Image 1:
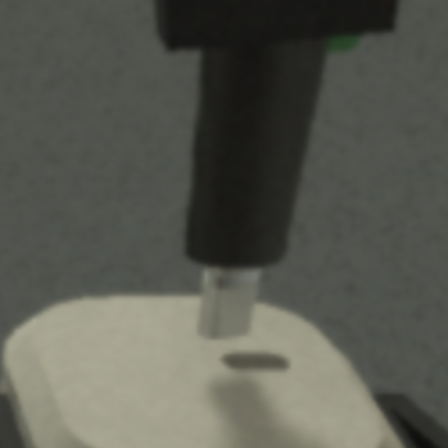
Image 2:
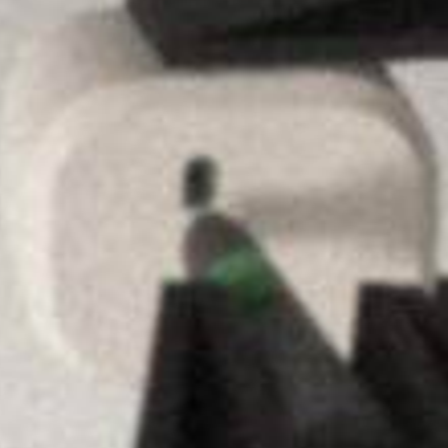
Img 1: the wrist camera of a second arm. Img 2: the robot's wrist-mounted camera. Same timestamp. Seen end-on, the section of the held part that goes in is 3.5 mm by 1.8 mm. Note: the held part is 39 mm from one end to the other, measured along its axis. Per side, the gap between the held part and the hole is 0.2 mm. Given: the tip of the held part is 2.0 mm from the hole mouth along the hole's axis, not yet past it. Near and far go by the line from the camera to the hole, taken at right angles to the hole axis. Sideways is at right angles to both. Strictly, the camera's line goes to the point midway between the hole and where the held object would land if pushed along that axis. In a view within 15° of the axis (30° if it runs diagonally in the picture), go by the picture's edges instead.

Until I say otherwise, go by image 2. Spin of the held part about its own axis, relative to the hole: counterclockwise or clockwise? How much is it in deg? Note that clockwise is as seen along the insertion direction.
24 deg counterclockwise
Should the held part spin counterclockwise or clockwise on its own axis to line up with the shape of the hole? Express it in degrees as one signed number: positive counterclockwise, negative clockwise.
-24
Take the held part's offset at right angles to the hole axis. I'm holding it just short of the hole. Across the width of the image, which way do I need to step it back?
To the right.
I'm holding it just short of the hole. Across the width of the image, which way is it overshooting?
To the left.
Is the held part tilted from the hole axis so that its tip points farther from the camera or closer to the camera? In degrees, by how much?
2 deg farther
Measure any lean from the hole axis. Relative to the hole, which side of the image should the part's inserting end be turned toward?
Right
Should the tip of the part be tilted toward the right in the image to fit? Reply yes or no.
yes
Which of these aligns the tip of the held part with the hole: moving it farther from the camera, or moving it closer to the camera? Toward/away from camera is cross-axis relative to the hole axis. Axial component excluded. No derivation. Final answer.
Closer
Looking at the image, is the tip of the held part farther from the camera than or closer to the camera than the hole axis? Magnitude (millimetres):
2.0 mm farther
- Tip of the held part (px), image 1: (223, 332)
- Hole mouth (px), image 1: (256, 361)
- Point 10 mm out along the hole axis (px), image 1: (270, 210)
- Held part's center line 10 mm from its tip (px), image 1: (245, 181)
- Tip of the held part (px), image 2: (205, 230)
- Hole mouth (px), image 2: (201, 186)
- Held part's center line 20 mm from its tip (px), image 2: (274, 353)
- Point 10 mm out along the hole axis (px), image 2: (229, 248)
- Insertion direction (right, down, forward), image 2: [0.01, -0.26, 0.96]
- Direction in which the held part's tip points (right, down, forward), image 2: [-0.01, -0.22, 0.98]
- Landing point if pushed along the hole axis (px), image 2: (200, 218)
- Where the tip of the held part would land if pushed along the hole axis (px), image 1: (220, 361)
